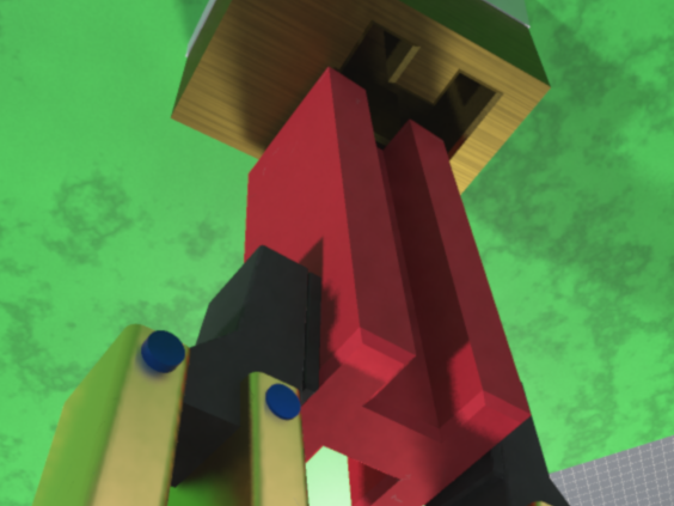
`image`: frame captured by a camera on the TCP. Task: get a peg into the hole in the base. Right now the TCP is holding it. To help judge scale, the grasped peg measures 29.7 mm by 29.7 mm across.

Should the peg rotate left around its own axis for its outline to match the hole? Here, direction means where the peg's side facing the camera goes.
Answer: yes
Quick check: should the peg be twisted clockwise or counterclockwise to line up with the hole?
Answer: counterclockwise
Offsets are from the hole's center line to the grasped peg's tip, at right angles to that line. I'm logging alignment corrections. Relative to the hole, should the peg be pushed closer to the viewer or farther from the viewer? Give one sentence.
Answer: It should be pushed closer to the viewer.
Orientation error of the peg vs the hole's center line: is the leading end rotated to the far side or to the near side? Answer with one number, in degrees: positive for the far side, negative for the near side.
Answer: +4
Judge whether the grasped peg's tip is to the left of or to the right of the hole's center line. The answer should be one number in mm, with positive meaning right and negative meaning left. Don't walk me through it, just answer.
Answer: -11
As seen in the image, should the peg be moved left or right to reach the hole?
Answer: Right
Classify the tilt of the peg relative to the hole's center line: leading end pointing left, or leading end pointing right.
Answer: left
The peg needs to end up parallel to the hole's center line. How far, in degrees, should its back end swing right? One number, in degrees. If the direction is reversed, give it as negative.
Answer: -4
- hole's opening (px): (396, 118)
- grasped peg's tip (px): (344, 154)
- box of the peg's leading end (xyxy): [257, 79, 432, 221]
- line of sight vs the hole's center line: 32°
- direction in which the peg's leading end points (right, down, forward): [-0.06, -0.60, 0.80]
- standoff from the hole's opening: 1 mm
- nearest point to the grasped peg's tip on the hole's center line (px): (396, 121)
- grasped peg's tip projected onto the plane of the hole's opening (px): (344, 150)
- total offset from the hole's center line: 13 mm
